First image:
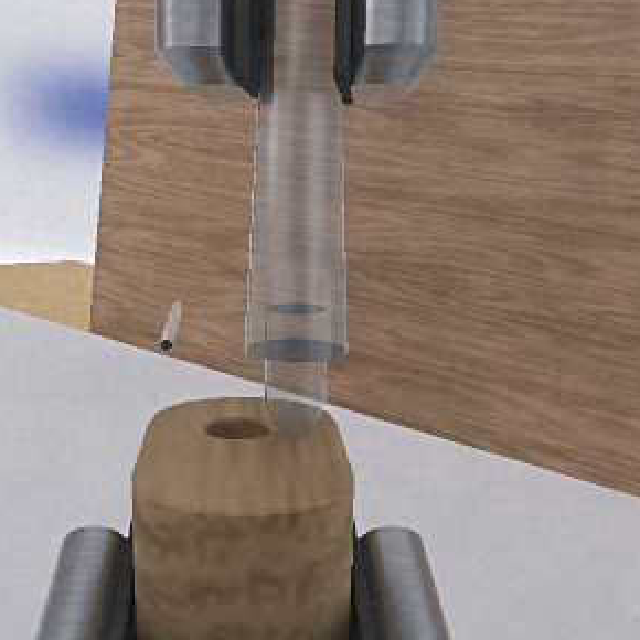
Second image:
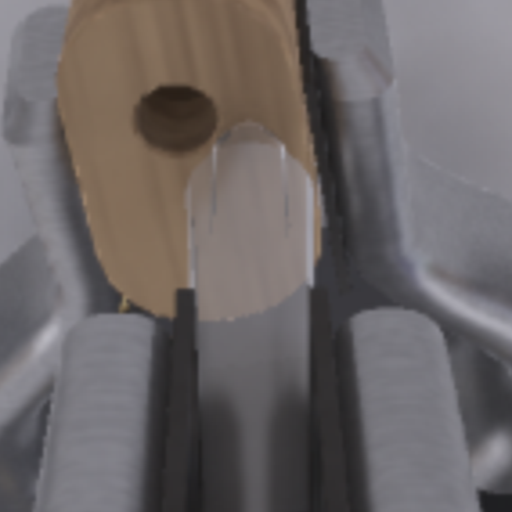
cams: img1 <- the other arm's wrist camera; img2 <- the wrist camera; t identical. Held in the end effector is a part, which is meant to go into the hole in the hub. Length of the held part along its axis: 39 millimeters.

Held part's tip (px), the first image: (294, 433)
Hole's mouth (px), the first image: (238, 428)
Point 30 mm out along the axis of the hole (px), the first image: (237, 1)
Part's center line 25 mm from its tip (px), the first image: (299, 76)
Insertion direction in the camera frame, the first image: [0.00, 0.97, 0.25]
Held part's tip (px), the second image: (248, 135)
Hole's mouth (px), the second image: (176, 121)
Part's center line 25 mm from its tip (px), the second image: (254, 428)
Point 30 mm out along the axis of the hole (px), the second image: (155, 491)
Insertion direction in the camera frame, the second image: [0.01, -0.48, 0.88]
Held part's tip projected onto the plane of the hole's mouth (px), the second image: (248, 135)
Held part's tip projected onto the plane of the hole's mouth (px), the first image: (294, 435)
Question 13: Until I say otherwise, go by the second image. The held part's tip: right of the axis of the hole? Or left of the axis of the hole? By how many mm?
Right, 4.4 mm
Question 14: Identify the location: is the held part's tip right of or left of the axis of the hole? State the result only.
Right
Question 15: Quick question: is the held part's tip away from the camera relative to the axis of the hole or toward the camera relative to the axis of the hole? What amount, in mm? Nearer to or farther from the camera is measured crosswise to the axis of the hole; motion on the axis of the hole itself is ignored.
Away, 0.9 mm
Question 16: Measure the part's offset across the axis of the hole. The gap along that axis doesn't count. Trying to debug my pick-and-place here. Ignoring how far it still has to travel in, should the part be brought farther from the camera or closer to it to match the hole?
Closer
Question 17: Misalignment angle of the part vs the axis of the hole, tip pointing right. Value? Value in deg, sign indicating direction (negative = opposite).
0
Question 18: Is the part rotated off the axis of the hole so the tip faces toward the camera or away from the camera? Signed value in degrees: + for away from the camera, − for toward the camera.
0
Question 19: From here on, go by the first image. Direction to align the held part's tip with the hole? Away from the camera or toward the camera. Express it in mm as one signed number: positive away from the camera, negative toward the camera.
1.6
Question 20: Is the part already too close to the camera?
Yes
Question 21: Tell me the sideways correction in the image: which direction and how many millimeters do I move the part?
Left, 4.2 mm
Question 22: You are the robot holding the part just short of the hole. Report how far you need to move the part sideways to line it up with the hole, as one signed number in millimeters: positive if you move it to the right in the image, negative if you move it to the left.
-4.2 mm
